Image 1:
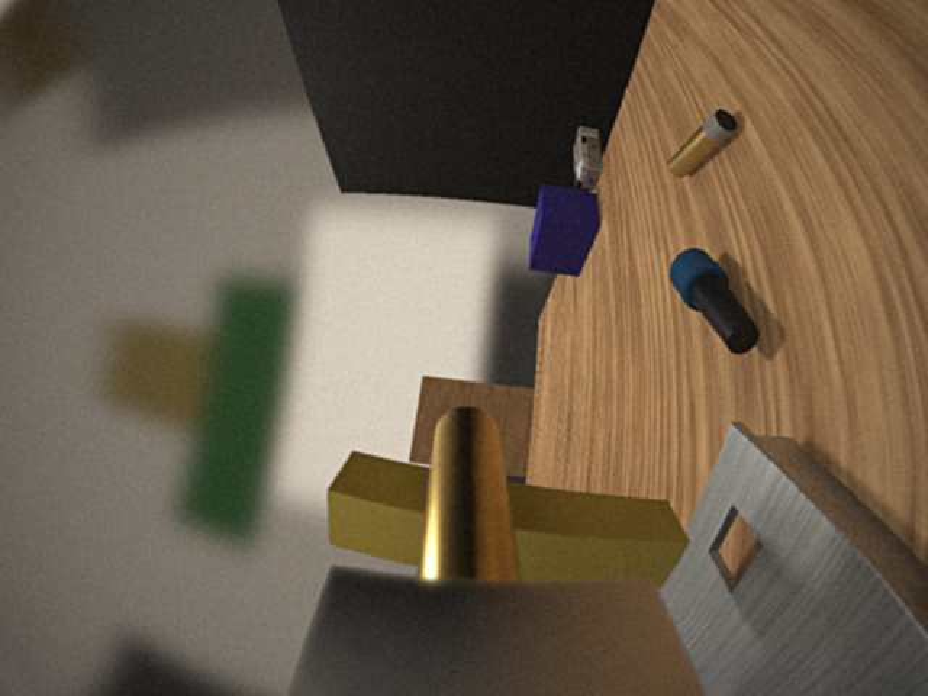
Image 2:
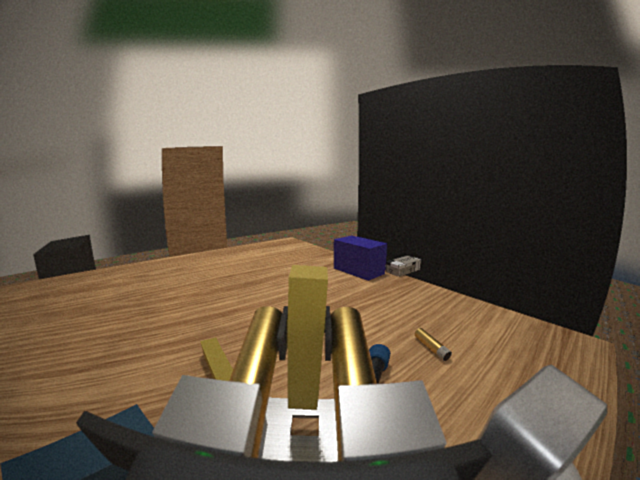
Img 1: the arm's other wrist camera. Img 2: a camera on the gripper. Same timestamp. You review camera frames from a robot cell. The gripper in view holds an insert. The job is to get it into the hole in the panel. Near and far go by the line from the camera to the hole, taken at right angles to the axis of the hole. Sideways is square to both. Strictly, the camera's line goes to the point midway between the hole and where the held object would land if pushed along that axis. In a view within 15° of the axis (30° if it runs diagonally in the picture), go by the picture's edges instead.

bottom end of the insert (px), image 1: (665, 544)
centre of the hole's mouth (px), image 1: (733, 549)
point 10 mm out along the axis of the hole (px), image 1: (699, 552)
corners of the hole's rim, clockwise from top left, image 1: (732, 503), (763, 545), (731, 594), (707, 551)
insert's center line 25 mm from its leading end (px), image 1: (560, 537)
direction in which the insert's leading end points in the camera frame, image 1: [0.98, 0.18, -0.04]
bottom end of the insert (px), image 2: (303, 399)
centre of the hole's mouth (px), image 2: (305, 424)
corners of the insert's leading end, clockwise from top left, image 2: (290, 389), (317, 390), (317, 410), (287, 408)
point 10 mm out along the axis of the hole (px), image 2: (304, 413)
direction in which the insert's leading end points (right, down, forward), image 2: [-0.06, 0.97, 0.22]
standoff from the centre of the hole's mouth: 17.5 mm
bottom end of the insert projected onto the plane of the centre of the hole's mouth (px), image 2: (304, 419)
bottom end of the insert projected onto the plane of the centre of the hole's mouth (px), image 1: (725, 540)
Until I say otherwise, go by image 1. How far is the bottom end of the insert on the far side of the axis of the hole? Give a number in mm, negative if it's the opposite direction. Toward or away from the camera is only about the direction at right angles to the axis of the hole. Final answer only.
+3.1
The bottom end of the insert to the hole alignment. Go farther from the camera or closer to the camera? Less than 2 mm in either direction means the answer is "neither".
closer
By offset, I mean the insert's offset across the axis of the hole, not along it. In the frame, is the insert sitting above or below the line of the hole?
Above
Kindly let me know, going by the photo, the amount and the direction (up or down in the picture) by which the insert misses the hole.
Up, 2.1 mm
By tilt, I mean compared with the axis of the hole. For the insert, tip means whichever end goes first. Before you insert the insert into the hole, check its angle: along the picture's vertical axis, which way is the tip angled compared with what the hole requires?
Down
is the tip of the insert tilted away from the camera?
yes
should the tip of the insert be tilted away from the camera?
no
